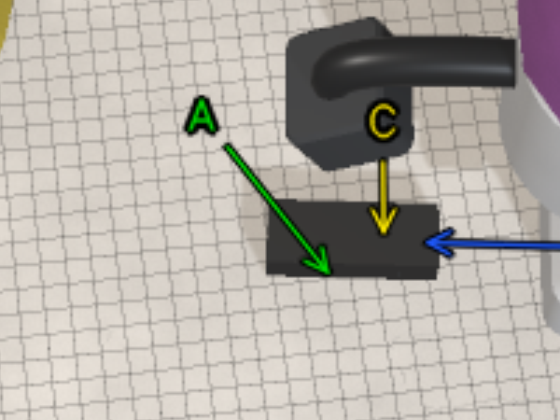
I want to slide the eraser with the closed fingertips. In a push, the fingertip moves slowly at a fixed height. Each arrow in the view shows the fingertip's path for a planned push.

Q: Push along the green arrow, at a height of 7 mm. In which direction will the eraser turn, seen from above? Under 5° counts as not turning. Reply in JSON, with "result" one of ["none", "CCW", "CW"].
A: {"result": "CCW"}
